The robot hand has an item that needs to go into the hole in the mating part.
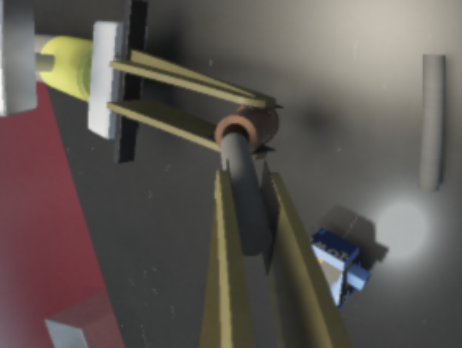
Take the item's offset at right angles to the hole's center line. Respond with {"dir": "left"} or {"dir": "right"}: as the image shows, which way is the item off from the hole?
{"dir": "right"}
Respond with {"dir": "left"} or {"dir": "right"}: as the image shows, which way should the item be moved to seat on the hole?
{"dir": "left"}
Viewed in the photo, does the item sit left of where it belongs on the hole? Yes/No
No
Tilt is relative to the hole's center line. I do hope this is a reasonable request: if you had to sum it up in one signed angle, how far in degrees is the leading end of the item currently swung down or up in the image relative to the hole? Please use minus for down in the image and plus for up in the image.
+5.8°
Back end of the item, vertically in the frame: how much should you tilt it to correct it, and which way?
5.8°, up
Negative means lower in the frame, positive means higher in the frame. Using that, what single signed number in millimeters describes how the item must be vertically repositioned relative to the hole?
+1.9 mm
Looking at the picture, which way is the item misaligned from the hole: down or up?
Down
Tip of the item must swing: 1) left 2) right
2
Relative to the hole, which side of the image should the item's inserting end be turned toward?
Right
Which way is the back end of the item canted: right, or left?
It's canted right.
